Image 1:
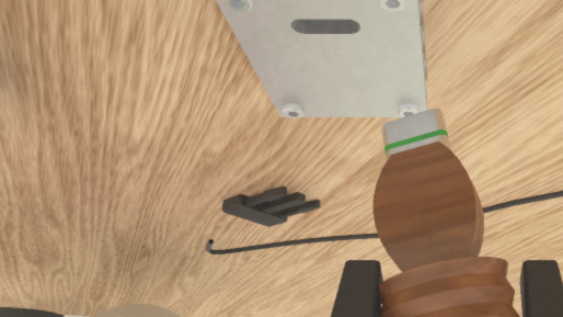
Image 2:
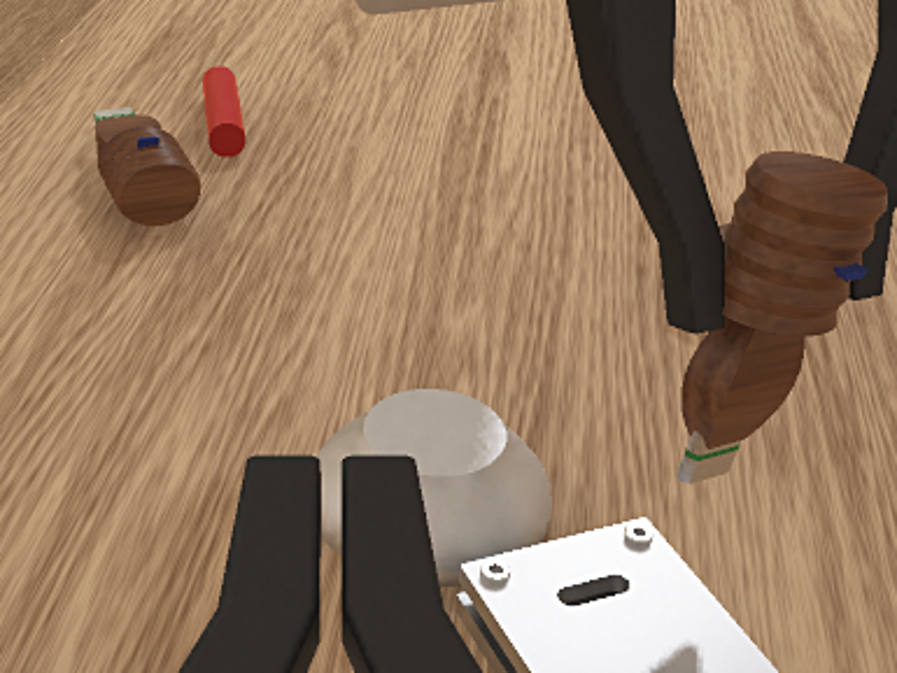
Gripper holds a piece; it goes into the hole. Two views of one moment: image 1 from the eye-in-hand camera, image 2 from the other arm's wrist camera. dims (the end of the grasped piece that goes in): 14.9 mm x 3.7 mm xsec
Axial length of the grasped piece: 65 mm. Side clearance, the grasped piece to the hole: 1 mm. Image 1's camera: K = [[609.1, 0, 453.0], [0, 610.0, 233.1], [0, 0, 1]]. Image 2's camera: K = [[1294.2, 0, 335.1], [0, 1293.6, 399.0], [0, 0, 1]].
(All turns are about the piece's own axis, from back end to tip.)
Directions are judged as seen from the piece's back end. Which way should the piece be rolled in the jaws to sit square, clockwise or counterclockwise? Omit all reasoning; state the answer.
Clockwise

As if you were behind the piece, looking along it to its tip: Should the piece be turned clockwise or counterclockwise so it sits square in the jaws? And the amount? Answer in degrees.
Clockwise, 13 deg

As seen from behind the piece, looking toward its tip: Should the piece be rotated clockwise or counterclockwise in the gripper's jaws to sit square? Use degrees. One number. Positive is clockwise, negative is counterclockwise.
13

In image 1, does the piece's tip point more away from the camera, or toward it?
Away

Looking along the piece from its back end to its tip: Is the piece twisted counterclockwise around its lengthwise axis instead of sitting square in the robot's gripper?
Yes
